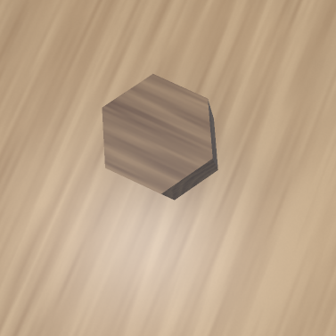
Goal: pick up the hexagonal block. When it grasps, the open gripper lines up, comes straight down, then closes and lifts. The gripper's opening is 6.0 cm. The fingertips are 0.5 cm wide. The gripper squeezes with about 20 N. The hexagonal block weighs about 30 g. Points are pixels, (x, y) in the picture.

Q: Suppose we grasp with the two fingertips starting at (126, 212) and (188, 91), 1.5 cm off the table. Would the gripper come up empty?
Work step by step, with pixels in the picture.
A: Way in: clear.
The fingers overlap it by 1.6 cm from their tips.
Width at the pads: 4.3 cm
Once gripped, the pads press on it head-on.
Weight: about 30 g
Center of mass: (164, 141), 0.1 cm horizontally from the middle of where it's gripped
The pads can hold that.
Answer: No.
